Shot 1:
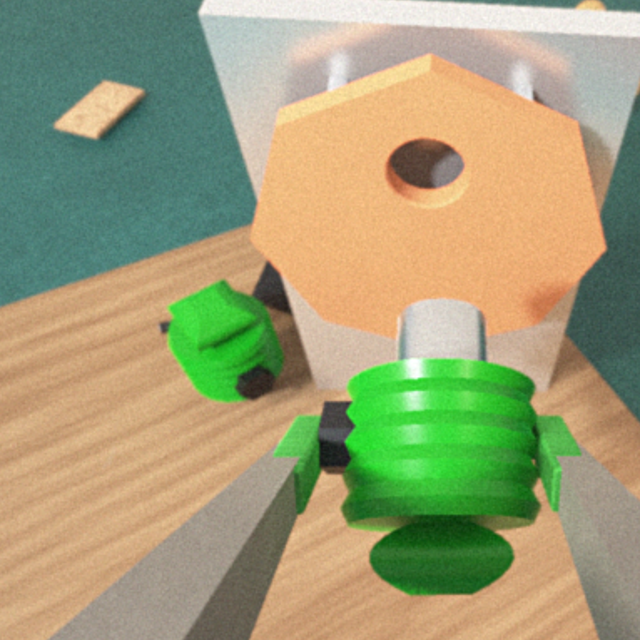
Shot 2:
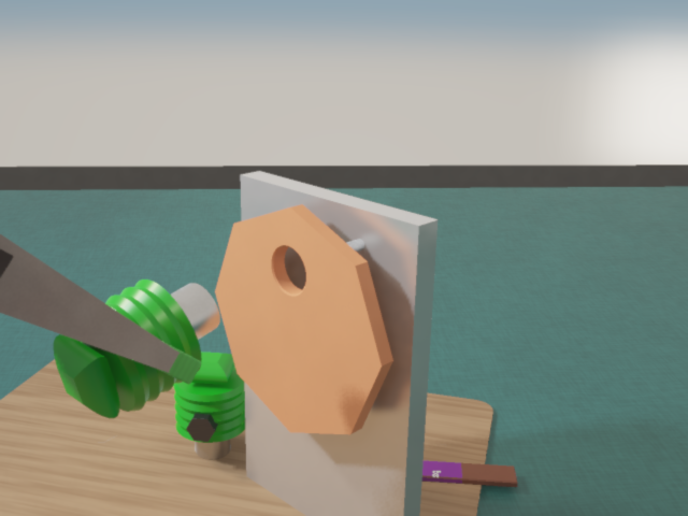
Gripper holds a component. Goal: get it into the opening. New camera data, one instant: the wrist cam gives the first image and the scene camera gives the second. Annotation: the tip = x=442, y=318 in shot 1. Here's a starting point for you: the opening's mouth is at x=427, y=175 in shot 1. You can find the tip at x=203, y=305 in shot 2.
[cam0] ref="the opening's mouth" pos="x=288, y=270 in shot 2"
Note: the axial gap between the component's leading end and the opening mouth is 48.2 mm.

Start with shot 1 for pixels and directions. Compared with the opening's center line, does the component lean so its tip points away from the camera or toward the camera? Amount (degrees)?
13° toward

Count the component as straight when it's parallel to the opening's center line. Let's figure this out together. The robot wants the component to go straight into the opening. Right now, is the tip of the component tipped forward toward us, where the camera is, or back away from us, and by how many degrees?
Forward toward us, 13 degrees.

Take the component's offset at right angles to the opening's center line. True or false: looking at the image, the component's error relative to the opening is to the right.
True

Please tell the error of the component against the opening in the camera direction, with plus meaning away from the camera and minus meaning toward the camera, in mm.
+0.9 mm

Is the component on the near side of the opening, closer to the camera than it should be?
No
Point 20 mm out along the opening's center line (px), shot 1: x=425, y=227
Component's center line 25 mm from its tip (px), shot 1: x=442, y=424
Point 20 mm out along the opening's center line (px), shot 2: x=252, y=282
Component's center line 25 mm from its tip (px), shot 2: x=151, y=337
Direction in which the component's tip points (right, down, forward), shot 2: [0.68, -0.43, 0.59]
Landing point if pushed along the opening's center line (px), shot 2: x=295, y=275
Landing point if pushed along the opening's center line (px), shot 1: x=443, y=178

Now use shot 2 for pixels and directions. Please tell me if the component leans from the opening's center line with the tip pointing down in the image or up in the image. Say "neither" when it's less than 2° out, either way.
Up
